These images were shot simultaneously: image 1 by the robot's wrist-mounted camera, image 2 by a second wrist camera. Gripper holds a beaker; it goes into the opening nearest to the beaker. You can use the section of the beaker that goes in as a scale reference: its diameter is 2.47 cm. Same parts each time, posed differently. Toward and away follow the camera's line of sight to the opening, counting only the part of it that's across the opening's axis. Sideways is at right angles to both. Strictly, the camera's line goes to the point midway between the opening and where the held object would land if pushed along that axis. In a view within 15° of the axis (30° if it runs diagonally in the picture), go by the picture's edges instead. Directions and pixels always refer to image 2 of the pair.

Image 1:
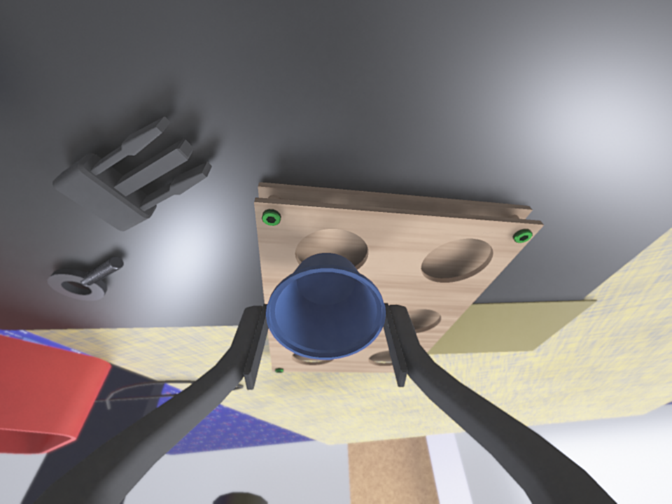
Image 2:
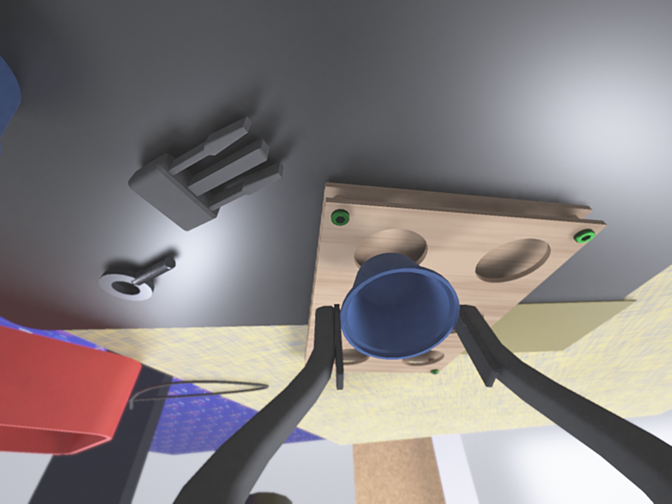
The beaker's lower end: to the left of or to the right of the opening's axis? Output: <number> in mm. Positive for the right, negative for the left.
-3
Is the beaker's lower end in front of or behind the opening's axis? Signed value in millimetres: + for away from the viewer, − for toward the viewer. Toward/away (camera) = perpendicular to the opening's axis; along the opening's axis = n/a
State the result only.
2
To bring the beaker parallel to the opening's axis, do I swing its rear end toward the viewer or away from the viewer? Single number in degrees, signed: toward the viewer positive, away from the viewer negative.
-19
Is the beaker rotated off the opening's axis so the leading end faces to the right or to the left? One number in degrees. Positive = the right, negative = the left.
-5

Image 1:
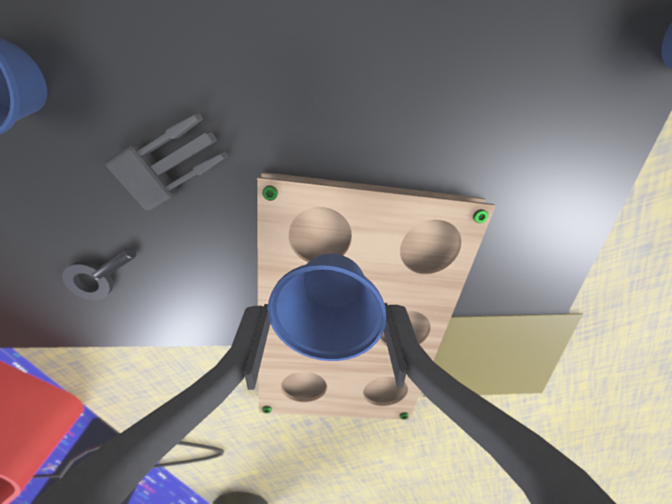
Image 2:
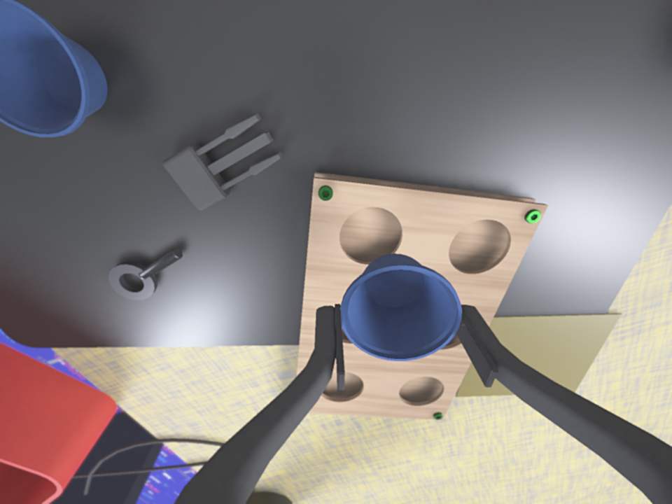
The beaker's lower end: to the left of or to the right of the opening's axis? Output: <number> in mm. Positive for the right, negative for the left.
3
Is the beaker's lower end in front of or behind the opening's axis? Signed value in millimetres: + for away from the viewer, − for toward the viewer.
8
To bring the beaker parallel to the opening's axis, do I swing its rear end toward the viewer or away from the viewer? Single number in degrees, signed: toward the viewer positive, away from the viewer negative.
-4
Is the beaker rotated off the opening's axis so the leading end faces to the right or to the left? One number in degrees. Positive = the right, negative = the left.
6

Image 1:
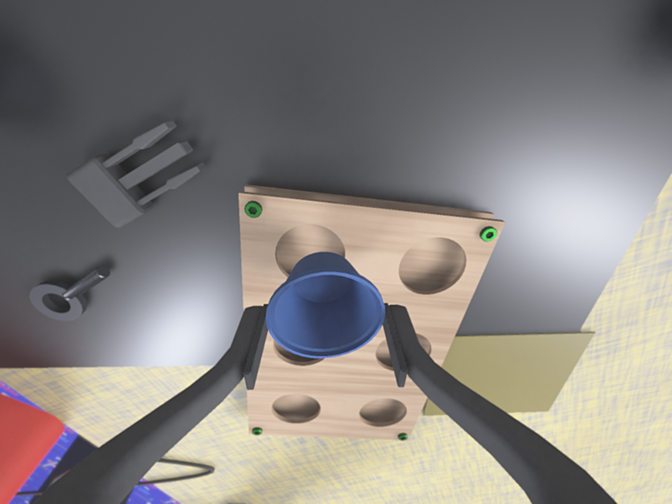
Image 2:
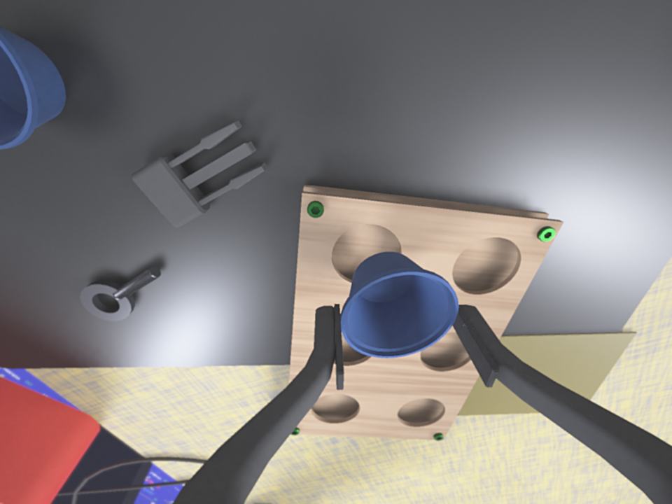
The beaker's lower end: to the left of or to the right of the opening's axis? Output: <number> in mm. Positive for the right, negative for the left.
4
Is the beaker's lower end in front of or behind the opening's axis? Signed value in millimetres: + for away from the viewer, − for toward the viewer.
4
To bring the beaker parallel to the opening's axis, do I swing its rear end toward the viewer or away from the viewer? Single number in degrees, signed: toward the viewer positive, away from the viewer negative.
4
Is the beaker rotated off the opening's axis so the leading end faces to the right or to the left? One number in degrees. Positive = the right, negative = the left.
-2

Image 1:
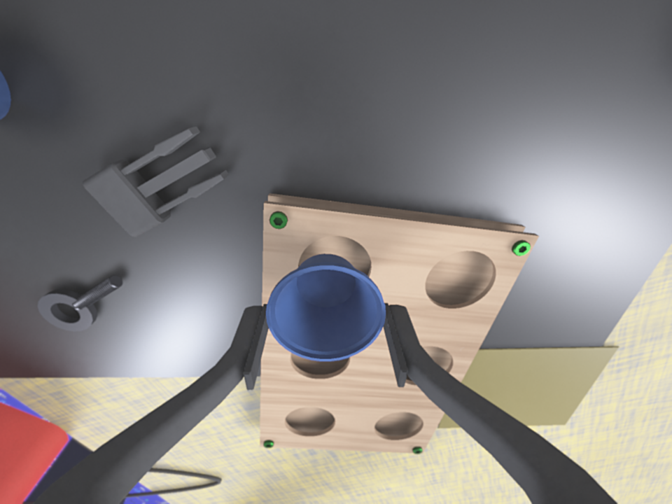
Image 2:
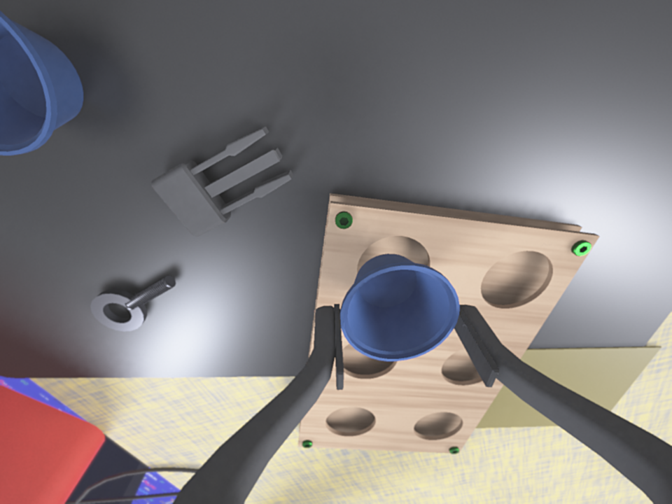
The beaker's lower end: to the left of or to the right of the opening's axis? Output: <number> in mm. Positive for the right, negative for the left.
-4
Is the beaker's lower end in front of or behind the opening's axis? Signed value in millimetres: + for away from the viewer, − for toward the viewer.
1
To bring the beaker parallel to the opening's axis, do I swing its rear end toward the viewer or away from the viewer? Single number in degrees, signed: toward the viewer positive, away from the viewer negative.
-3
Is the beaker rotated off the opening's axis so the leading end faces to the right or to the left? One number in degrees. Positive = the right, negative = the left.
-1

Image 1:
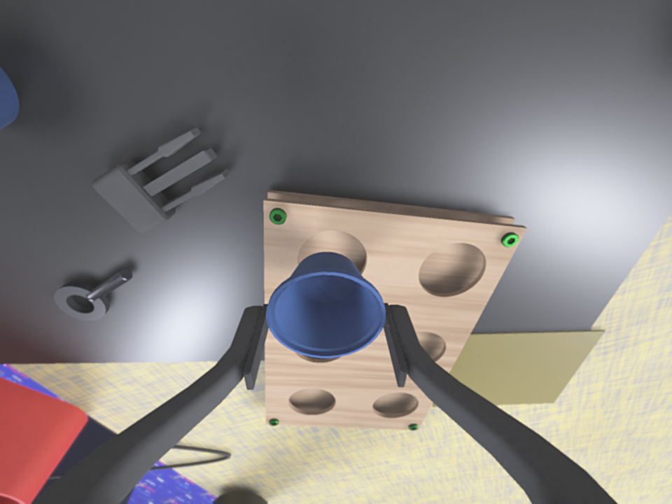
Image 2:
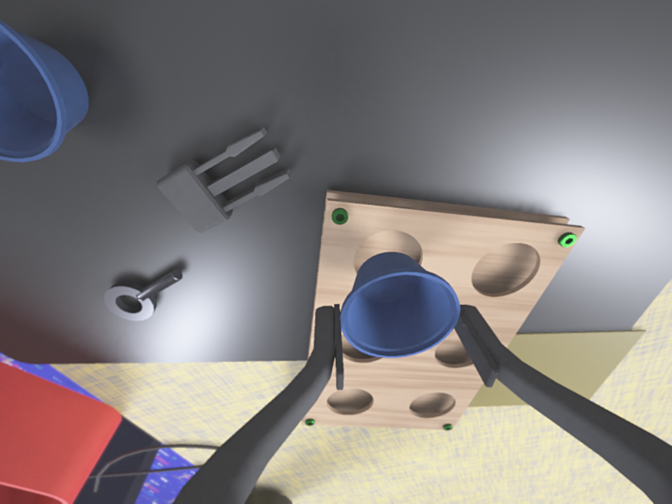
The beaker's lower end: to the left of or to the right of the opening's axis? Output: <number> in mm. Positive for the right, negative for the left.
-2
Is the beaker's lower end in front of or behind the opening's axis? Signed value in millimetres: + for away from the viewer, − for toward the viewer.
-1
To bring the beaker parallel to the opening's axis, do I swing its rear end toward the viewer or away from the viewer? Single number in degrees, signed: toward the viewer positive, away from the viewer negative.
0
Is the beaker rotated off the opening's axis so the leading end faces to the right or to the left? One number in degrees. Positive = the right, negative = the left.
1

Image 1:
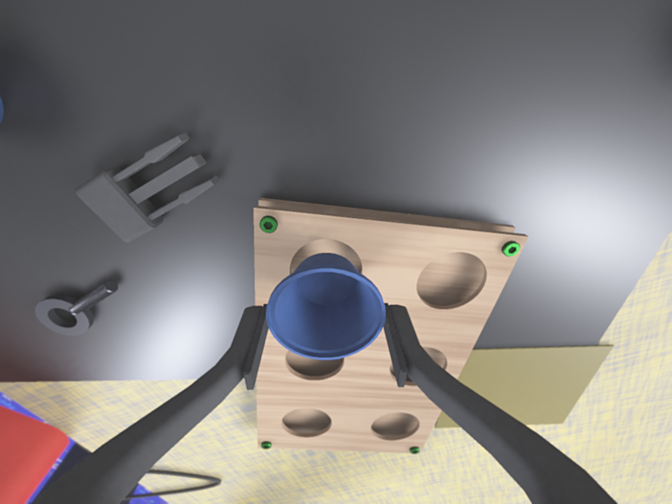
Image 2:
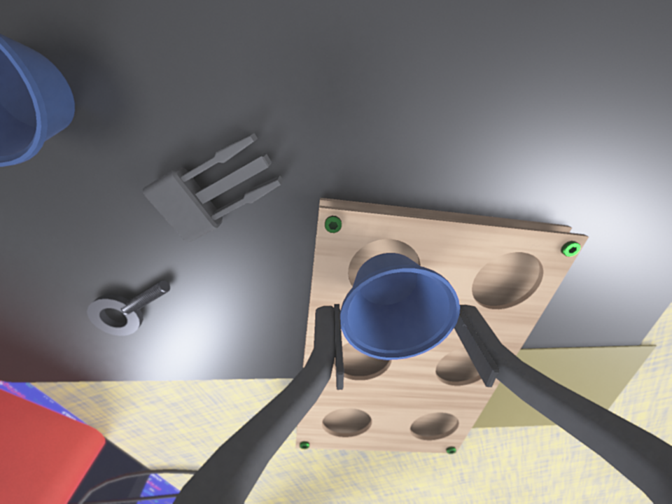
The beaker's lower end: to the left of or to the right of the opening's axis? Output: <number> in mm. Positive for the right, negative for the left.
0
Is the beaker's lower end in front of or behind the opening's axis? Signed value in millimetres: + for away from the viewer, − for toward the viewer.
0
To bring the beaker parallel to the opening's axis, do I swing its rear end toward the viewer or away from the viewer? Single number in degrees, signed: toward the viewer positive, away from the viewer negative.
0
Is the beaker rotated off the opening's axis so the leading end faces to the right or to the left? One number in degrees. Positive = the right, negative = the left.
0
